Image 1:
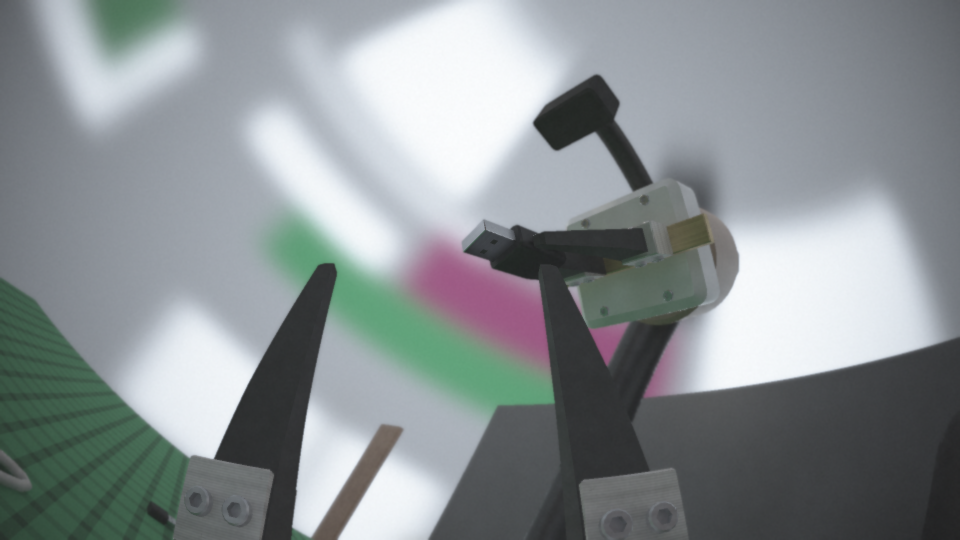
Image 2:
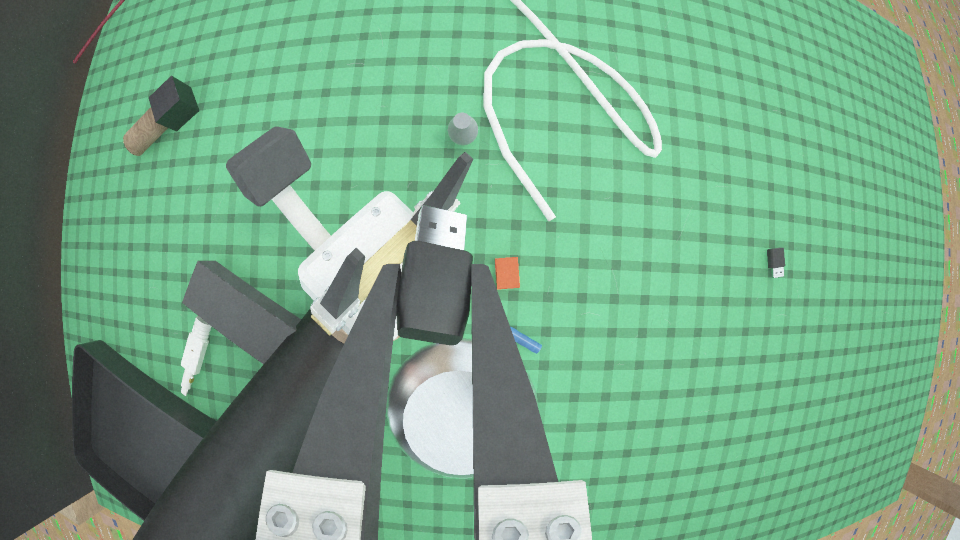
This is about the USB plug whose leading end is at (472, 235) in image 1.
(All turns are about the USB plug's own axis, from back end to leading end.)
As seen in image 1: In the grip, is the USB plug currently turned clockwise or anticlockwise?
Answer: Anticlockwise
